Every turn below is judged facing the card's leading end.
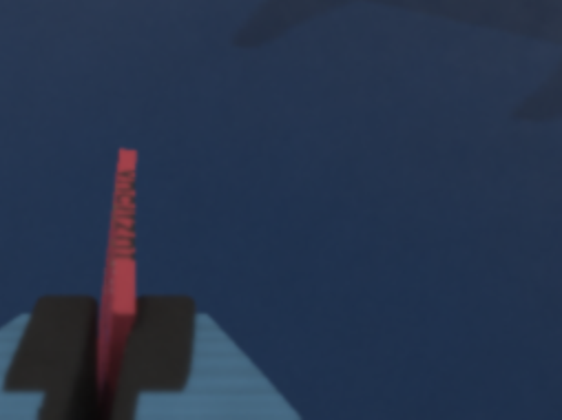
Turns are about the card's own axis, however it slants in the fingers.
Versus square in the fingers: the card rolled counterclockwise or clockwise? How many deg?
counterclockwise, 7°
